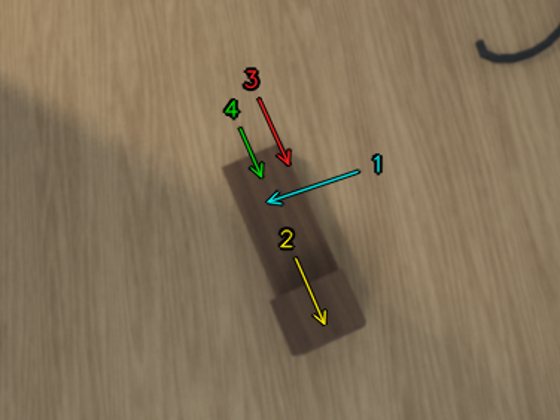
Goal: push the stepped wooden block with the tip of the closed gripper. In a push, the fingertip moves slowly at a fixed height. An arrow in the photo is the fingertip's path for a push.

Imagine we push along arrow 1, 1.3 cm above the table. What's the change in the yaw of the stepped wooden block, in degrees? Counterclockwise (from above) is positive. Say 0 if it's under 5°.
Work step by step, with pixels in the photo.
The push goes from (358, 171) to (268, 201).
In the photo, it goes mostly left.
The center of mass is at (301, 269).
The push's line passes above the center of mass.
Pushing left, above the center of mass, turns it counterclockwise.
Answer: 25
